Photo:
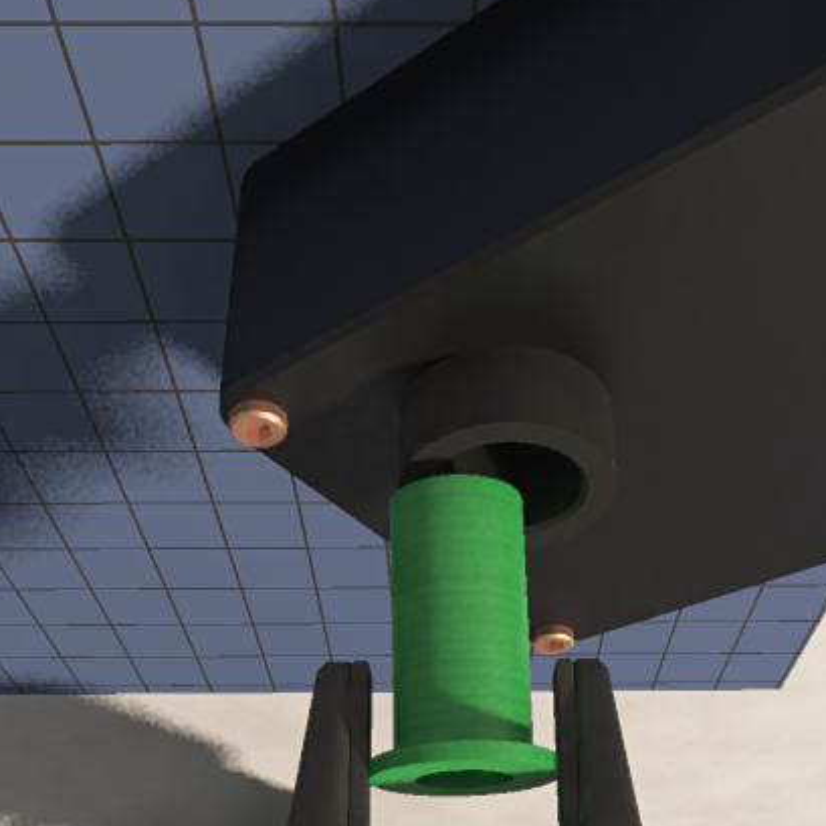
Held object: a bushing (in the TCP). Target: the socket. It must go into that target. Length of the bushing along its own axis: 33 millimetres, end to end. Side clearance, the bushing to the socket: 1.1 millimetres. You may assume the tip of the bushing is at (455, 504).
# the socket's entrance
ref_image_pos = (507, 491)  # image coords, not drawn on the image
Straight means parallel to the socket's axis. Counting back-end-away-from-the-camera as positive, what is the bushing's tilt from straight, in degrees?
10 degrees
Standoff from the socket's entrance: 1.5 mm
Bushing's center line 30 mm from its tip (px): (463, 756)
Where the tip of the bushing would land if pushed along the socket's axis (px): (455, 493)
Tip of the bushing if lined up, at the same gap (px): (508, 502)
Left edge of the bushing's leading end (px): (389, 506)
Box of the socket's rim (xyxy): [432, 445, 582, 532]
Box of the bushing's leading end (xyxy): [389, 474, 521, 530]

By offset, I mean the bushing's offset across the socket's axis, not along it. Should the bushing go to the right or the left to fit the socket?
It should go to the right.
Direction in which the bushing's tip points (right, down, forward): [-0.03, -0.96, 0.27]
